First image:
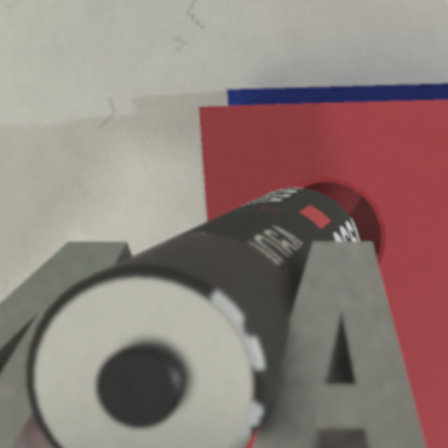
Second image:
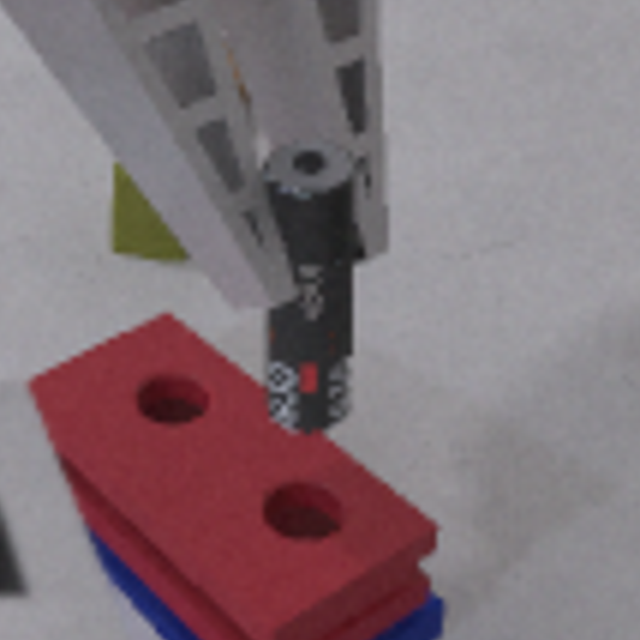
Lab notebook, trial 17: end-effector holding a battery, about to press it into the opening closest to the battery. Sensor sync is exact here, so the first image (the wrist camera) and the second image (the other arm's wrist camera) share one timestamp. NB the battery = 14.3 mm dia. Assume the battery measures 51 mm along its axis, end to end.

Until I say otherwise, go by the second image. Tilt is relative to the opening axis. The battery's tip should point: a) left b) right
a
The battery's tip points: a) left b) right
b
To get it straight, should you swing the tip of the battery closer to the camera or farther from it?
closer
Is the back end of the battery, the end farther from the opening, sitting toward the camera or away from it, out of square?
Toward the camera
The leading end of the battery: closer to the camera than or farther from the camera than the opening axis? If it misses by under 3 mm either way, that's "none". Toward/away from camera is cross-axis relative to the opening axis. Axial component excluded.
Closer
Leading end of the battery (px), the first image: (297, 251)
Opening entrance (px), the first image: (326, 236)
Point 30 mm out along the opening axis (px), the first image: (268, 274)
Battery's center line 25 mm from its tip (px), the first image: (243, 297)
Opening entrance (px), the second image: (304, 508)
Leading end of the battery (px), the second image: (308, 405)
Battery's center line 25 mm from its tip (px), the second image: (309, 294)
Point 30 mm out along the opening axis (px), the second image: (313, 388)
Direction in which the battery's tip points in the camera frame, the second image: [0.09, 0.73, 0.67]
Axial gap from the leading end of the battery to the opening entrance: 29.3 mm
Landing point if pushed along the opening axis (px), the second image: (300, 523)
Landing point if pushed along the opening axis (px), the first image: (348, 219)
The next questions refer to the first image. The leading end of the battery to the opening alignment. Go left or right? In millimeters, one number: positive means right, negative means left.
-3.1
